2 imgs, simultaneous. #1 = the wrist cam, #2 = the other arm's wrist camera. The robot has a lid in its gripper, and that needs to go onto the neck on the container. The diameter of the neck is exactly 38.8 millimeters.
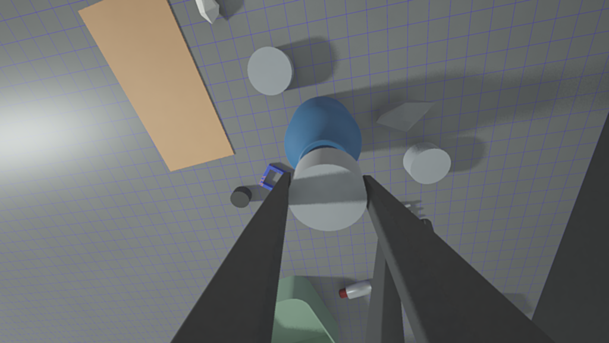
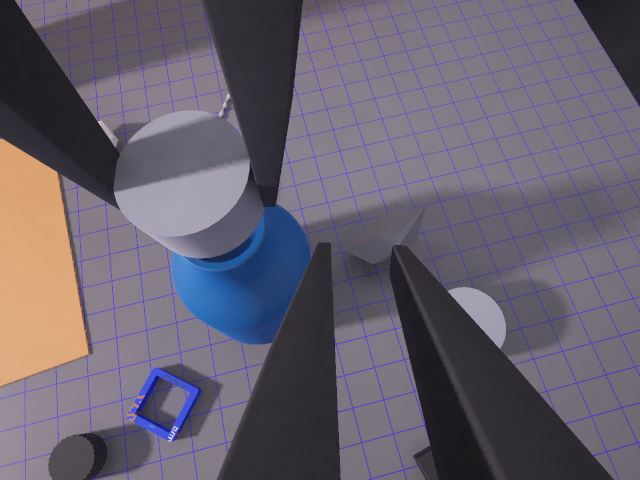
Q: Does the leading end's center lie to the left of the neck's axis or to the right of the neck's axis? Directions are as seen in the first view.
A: right
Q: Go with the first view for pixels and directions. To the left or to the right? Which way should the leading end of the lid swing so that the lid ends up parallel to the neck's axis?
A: left
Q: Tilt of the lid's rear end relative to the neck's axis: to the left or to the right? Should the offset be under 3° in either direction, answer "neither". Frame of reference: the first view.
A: left
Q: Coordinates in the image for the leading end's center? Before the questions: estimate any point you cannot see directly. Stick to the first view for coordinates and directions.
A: (327, 179)
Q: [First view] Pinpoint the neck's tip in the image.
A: (324, 165)
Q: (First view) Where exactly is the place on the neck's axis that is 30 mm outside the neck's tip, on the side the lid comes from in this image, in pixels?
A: (326, 184)
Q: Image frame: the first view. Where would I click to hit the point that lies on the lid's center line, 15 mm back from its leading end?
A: (327, 191)
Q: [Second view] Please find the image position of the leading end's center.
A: (207, 201)
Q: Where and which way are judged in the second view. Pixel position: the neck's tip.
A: (219, 225)
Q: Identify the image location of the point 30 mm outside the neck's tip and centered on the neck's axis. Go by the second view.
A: (198, 193)
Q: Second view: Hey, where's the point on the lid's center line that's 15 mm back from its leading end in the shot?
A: (191, 183)
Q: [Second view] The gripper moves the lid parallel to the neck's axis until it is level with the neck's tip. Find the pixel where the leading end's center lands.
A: (222, 225)
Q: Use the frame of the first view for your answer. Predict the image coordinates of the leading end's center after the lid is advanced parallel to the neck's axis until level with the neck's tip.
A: (326, 165)
